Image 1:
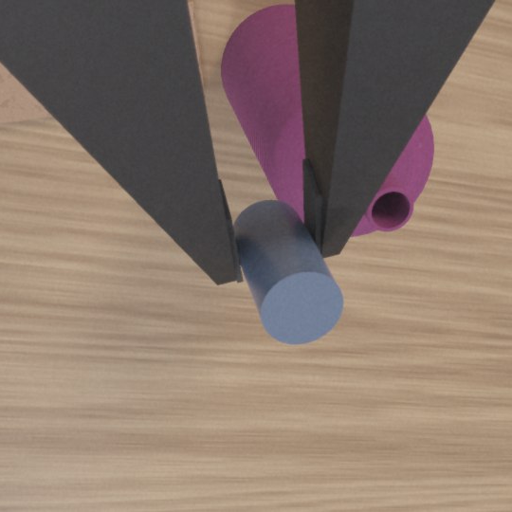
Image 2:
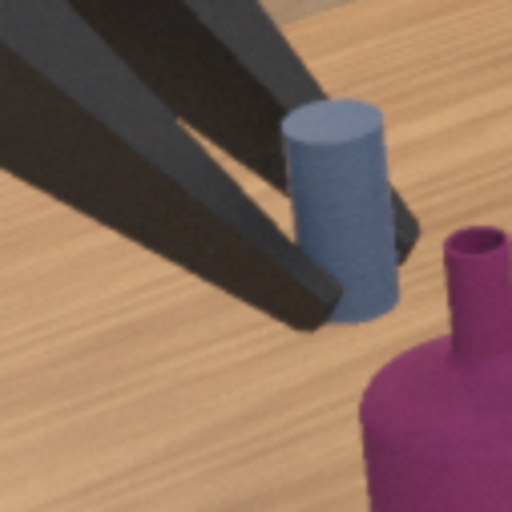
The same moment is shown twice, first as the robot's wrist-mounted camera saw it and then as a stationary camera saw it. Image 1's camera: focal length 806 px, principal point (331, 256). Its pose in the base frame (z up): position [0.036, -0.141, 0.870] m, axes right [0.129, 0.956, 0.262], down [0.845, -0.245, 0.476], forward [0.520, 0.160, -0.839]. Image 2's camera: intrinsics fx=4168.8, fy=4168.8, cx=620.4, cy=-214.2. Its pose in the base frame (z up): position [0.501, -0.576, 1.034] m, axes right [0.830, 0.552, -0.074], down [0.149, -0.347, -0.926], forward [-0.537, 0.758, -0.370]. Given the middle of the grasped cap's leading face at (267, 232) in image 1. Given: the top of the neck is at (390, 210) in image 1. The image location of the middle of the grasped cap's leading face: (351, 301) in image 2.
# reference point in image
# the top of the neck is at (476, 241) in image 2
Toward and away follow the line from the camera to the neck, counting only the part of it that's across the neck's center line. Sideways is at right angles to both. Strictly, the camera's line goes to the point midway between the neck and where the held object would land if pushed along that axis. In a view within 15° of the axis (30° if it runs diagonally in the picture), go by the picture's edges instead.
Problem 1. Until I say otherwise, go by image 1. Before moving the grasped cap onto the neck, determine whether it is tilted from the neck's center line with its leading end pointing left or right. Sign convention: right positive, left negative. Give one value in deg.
-1
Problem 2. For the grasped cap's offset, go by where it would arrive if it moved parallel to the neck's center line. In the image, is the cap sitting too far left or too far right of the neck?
Left
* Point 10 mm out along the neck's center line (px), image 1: (405, 229)
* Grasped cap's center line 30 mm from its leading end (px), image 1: (300, 303)
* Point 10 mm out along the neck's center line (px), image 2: (471, 186)
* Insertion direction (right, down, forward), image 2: [0.07, 0.93, 0.37]
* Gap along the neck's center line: 2.4 mm
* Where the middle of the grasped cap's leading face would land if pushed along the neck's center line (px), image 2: (352, 315)
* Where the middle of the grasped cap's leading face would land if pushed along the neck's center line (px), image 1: (264, 227)
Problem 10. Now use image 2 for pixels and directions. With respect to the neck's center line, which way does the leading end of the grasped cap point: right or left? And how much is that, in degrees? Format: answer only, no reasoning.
0 degrees
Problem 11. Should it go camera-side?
No.
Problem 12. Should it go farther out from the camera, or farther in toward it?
Farther out from the camera, 20.4 mm.
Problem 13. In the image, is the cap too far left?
Yes
